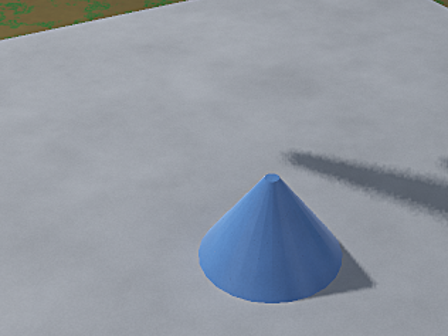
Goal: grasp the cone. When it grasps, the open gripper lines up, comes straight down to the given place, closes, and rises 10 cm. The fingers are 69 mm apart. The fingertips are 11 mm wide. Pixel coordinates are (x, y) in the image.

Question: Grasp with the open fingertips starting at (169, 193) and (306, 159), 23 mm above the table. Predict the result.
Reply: The fingers miss it, and close on air.
